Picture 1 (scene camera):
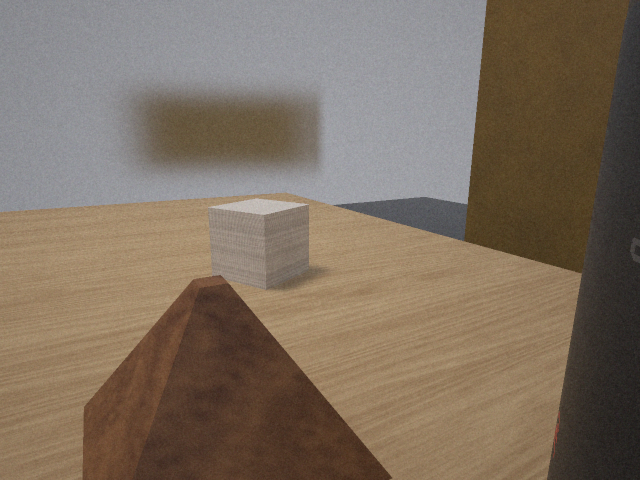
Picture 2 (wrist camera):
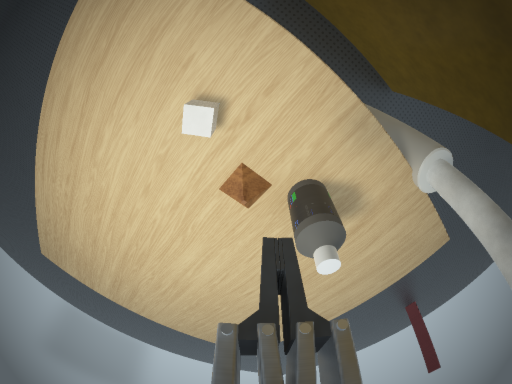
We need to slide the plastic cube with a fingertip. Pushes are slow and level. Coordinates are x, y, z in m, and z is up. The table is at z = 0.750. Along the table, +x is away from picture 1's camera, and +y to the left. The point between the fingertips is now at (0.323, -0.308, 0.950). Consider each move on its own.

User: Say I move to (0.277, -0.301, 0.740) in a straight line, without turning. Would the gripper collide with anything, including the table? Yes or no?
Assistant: Yes

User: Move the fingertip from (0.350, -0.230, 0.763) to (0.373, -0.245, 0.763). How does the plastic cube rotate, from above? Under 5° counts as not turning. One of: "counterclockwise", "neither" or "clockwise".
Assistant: counterclockwise

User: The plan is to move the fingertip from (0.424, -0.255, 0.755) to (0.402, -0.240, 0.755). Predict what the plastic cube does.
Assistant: It slides, and turns counterclockwise by about 10° (seen from above).

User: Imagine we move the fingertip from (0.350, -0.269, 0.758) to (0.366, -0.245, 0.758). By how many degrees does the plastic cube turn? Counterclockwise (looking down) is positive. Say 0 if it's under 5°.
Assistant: -27

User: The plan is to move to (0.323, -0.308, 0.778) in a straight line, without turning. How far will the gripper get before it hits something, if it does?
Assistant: All the way

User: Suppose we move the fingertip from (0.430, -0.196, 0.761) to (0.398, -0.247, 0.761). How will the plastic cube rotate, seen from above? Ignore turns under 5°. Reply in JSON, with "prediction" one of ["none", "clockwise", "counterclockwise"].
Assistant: {"prediction": "clockwise"}
